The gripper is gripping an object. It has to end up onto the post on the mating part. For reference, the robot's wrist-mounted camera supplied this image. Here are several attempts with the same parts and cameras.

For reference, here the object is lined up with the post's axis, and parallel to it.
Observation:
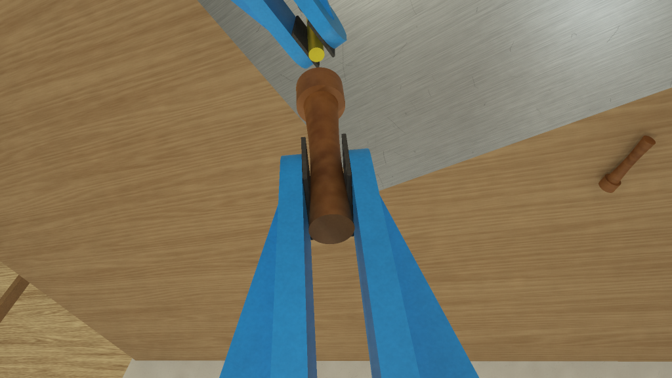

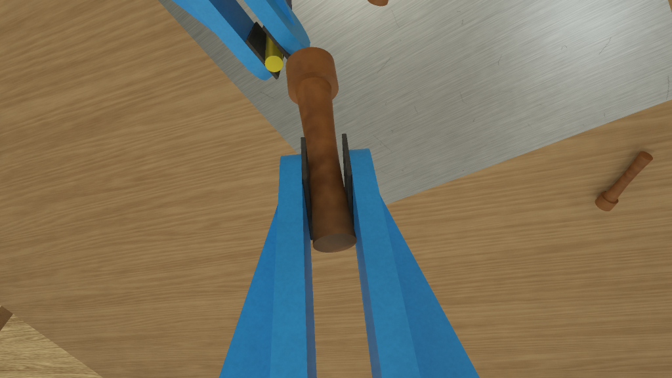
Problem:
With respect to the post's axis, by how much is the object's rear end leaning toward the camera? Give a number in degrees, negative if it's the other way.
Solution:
-16
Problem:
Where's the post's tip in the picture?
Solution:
(273, 63)
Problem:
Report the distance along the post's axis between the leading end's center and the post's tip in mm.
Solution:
4 mm

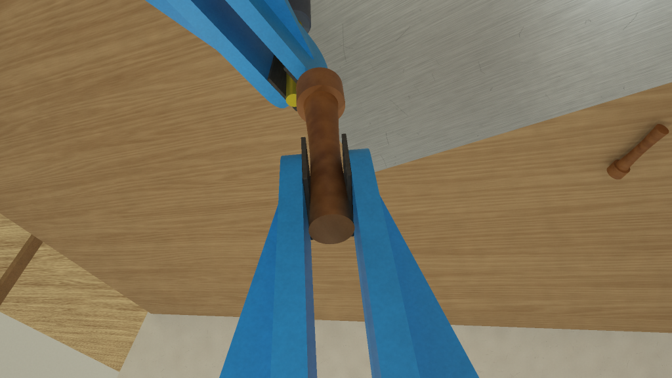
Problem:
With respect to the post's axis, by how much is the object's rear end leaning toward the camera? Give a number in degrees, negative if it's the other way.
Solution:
7
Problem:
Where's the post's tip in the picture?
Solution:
(294, 100)
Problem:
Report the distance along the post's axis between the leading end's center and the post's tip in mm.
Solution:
2 mm

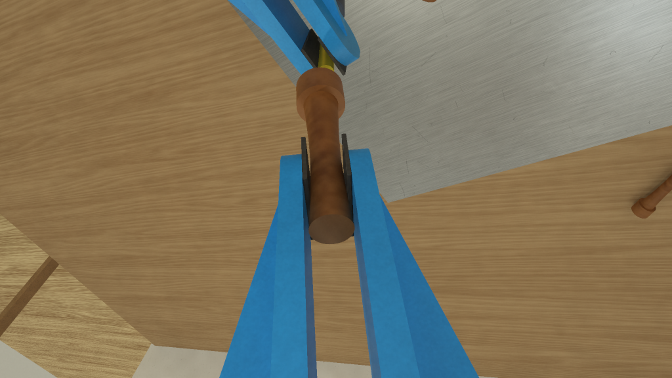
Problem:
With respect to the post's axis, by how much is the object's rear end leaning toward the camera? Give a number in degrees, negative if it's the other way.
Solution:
1
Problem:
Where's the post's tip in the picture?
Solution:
(325, 72)
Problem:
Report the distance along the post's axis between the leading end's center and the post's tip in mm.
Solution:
11 mm

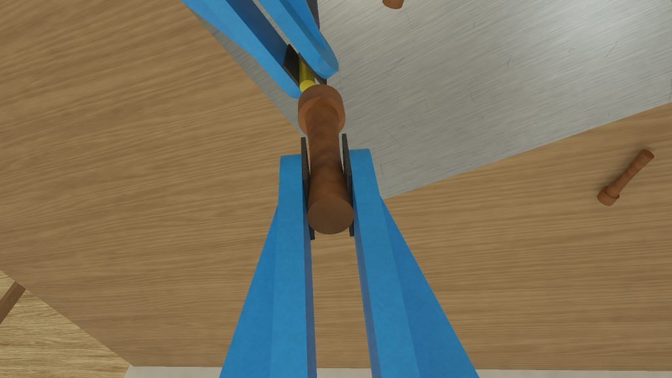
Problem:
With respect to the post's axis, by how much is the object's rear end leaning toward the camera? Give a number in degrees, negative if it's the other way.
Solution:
10
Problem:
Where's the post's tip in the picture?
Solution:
(307, 87)
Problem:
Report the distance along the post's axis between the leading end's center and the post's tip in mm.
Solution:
11 mm

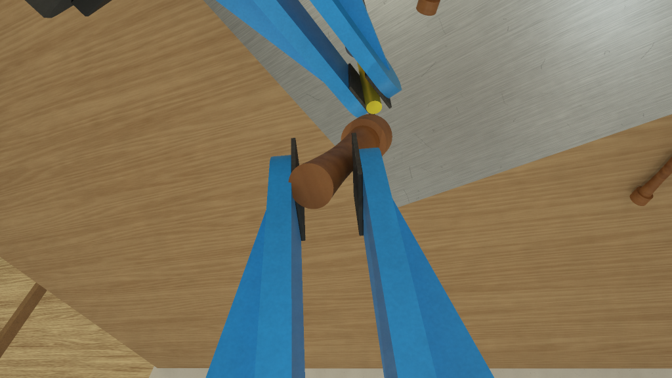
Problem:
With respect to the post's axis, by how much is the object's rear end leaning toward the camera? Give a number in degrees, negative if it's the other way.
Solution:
32
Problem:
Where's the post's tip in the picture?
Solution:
(374, 107)
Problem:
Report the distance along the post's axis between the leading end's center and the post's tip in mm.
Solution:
11 mm

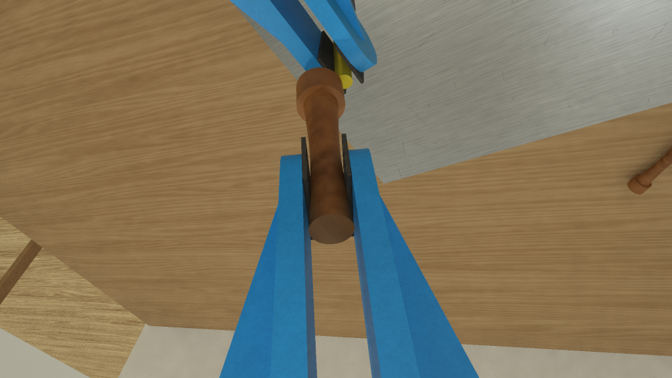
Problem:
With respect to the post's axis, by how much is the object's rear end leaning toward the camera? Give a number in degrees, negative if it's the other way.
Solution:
4
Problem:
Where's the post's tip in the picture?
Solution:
(343, 81)
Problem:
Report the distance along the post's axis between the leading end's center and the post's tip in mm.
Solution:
1 mm

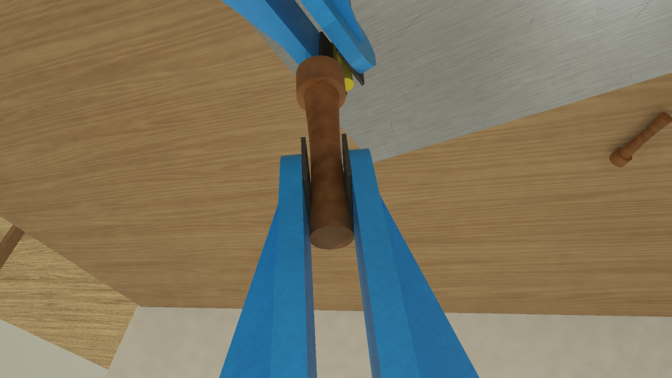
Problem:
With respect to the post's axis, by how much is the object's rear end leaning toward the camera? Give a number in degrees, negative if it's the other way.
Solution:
0
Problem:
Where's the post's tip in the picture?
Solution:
(345, 84)
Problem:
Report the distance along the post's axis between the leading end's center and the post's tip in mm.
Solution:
2 mm
